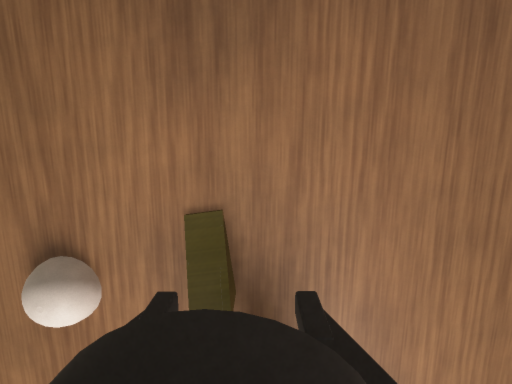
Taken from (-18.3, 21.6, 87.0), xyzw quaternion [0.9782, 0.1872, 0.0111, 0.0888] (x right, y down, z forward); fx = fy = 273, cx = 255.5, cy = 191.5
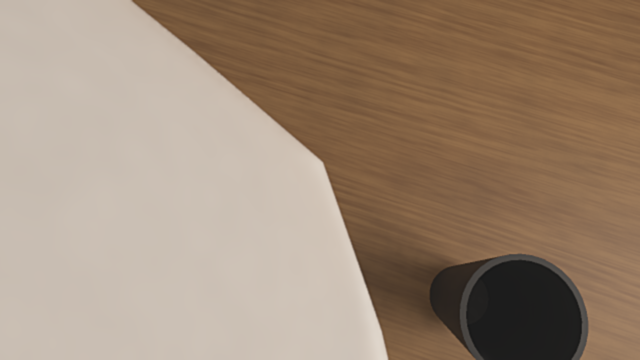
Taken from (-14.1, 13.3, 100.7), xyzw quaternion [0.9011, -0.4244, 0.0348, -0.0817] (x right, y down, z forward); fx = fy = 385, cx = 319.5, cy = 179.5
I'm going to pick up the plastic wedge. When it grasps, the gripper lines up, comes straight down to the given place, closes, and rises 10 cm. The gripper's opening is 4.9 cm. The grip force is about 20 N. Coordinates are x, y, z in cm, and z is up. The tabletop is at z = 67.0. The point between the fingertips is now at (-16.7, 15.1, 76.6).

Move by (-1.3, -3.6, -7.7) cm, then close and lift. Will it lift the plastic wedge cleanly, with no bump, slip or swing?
Yes

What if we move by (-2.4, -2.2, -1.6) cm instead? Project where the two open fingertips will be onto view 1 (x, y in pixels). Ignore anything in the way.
(126, 305) and (227, 305)

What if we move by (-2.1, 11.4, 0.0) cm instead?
(227, 4) and (369, 1)

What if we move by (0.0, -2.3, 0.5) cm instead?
(157, 356) and (274, 357)

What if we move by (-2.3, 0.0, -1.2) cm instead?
(138, 271) and (245, 270)

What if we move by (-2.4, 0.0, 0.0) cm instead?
(124, 283) and (241, 283)

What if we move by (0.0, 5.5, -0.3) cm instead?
(225, 180) and (348, 179)

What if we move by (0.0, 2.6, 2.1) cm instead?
(184, 274) and (334, 274)

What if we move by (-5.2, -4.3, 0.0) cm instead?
(34, 345) and (145, 345)
